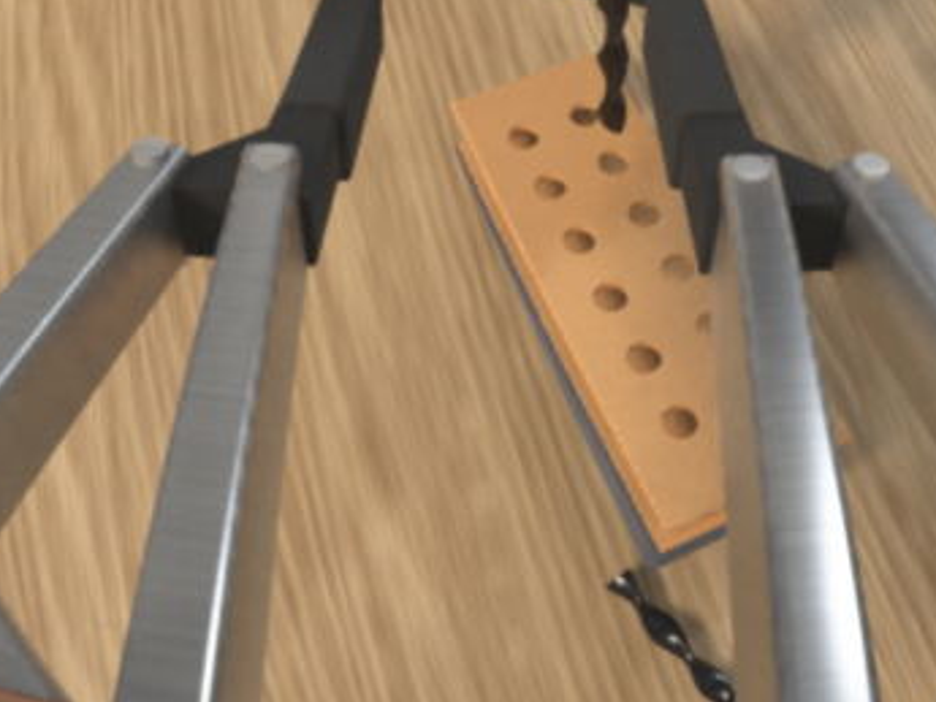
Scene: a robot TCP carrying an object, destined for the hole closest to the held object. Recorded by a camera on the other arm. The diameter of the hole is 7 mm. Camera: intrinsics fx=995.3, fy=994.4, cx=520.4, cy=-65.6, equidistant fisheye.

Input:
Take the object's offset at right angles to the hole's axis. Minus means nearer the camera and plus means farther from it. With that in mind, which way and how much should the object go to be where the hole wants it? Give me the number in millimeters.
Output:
-1.3 mm
